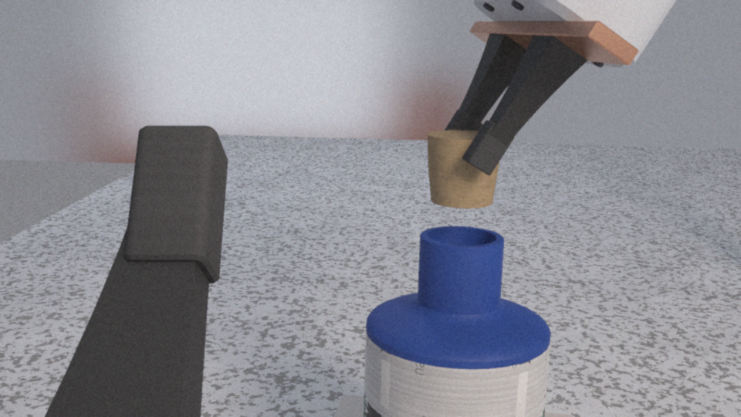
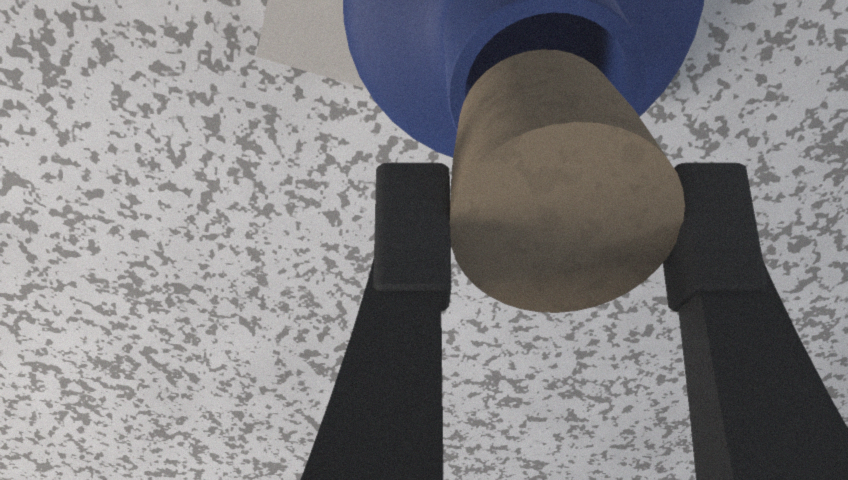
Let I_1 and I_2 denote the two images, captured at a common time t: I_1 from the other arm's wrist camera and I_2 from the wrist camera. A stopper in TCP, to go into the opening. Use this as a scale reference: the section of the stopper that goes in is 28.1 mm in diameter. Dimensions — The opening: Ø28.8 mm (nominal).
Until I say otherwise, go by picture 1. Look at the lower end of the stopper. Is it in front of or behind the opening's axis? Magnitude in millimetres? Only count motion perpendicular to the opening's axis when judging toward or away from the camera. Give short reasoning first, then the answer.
Picture 1: leading end at (461, 201), opening at (461, 236)
Picture 2: leading end at (537, 124), opening at (547, 93)
Let g be the gap along the axis, d the offset away from picture 1's camera, and s the offset to the right in picture 1
s ≈ -0.9 mm
In picture 1 it looks 13.9 mm out along the axis: 0.97 g + 0.25 d = 13.9
In picture 2 it looks -2.8 mm across the axis (right is positive): 0.79 d - 0.61 s = -2.8
Solving: g = 15.4 mm, d = -4.2 mm
Answer: In front, 4.2 mm
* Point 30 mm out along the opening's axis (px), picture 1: (465, 164)
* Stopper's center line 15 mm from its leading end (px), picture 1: (463, 165)
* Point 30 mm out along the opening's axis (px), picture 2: (575, 186)
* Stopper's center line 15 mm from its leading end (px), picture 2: (551, 175)
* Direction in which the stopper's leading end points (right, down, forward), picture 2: [0.00, -0.60, 0.80]
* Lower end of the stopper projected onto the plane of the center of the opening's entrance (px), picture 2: (526, 82)
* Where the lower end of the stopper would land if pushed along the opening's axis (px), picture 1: (459, 238)
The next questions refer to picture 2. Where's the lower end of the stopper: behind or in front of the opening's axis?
In front
